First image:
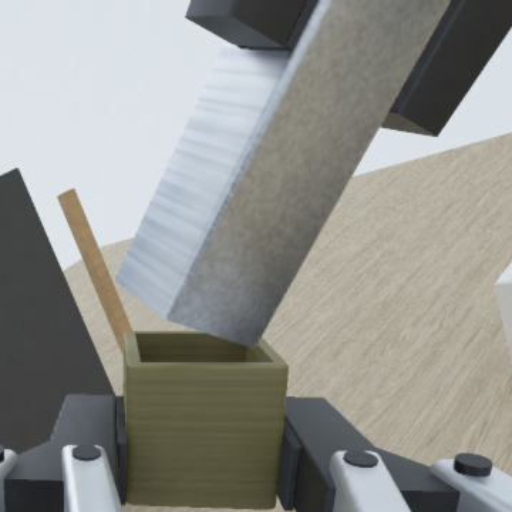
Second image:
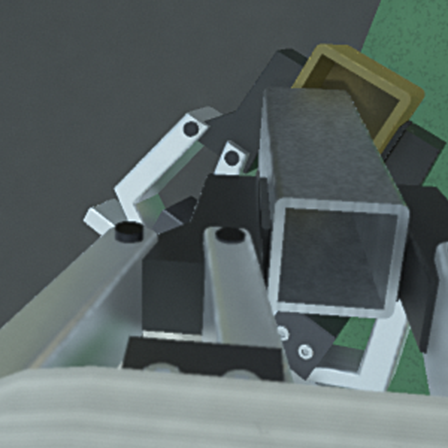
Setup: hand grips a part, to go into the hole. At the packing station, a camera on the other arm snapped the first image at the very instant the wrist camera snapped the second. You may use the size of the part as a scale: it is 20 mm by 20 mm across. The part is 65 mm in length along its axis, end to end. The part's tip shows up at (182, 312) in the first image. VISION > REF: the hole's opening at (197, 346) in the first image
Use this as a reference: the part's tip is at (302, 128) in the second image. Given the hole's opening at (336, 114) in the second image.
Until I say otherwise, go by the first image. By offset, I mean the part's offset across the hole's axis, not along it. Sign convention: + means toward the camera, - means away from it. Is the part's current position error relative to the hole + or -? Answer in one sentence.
The error is +.

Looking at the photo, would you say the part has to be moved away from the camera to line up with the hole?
Yes

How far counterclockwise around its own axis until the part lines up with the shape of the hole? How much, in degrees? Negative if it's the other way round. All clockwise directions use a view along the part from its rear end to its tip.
-25.4

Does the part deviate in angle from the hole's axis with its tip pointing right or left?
left

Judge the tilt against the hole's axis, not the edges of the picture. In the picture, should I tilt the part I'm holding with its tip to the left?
No
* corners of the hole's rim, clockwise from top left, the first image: (134, 333), (247, 332), (274, 362), (140, 362)
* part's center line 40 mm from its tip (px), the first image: (302, 77)
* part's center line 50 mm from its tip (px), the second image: (325, 218)
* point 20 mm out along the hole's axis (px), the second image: (314, 121)
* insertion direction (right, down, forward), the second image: [0.46, -0.12, 0.88]
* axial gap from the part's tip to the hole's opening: 7.4 mm
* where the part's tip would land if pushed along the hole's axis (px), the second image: (311, 125)
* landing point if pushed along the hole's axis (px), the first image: (180, 354)

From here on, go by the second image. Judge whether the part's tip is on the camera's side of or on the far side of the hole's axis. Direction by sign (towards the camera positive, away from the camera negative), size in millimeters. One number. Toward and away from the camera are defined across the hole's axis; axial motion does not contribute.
-6.8

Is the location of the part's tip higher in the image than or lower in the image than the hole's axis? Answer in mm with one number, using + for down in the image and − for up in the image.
0.8

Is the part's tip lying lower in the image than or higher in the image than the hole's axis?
lower
